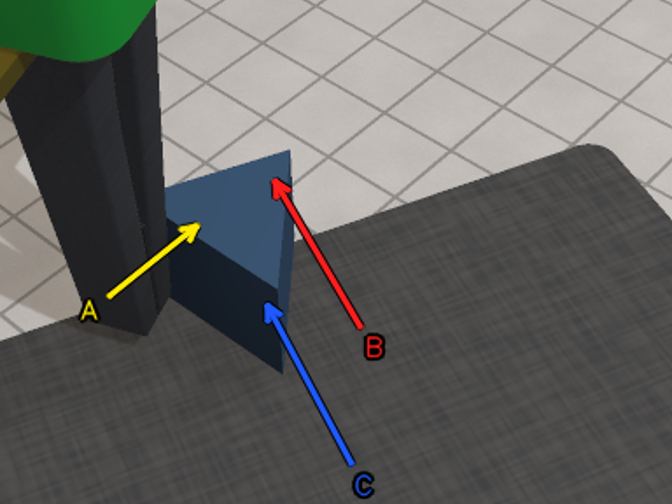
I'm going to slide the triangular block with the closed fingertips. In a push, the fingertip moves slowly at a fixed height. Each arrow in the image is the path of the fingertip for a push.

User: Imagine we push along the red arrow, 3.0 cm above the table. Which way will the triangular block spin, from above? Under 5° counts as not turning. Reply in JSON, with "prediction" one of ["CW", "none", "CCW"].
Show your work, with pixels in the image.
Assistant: The push goes from (360, 326) to (275, 181).
In the image, it goes mostly up.
The center of mass is at (238, 254). Projected to the push's height, it's at (236, 230).
The push's line passes right of the center of mass.
Pushing up, right of the center of mass, turns it counterclockwise.
Answer: {"prediction": "CCW"}
